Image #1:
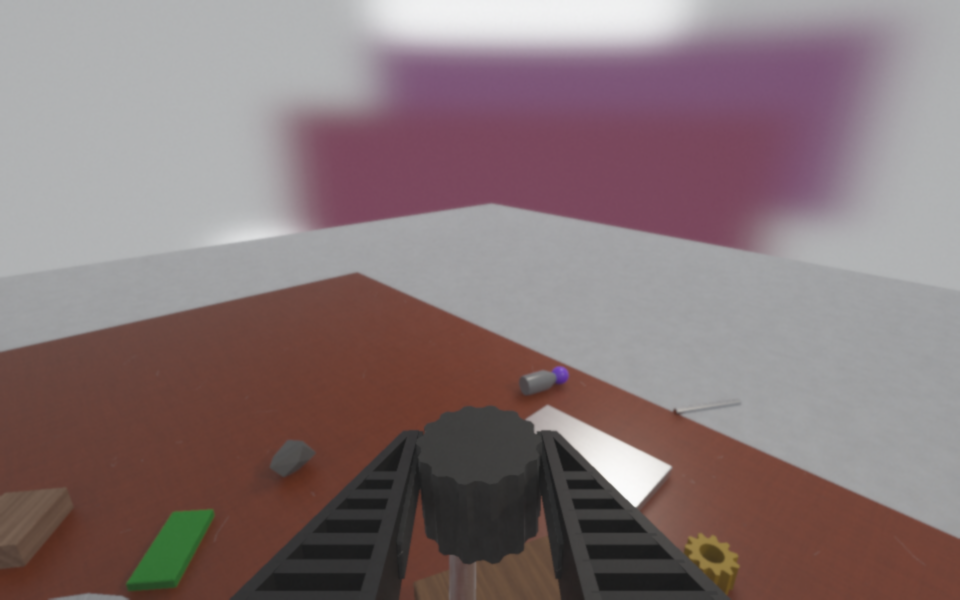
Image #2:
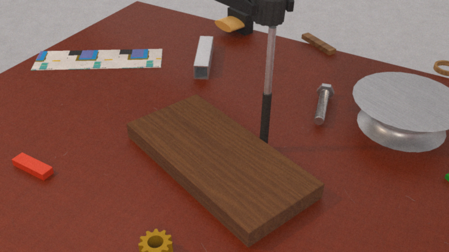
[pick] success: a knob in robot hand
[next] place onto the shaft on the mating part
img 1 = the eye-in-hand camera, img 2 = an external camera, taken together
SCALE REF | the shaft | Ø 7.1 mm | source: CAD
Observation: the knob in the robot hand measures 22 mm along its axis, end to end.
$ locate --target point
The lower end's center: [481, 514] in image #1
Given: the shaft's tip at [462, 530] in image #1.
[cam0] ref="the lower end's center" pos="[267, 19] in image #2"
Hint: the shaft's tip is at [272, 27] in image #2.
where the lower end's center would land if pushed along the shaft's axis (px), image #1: [481, 535]
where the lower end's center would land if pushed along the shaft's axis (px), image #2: [267, 26]
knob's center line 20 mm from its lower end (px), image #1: [479, 448]
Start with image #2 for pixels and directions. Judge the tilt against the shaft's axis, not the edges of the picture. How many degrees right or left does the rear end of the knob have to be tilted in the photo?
2.4° left.
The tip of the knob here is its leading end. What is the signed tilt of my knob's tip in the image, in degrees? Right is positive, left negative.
-2.4°
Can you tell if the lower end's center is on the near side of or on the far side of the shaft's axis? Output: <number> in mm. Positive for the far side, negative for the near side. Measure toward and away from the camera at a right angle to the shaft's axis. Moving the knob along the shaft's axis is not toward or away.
-0.6
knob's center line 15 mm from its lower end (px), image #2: [269, 3]
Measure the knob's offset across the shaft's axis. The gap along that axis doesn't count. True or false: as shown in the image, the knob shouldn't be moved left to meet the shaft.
True
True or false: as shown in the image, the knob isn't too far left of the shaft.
False
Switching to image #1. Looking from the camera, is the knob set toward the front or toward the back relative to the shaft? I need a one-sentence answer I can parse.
It is set toward the front.
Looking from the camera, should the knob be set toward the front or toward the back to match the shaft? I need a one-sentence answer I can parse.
It should be set toward the back.
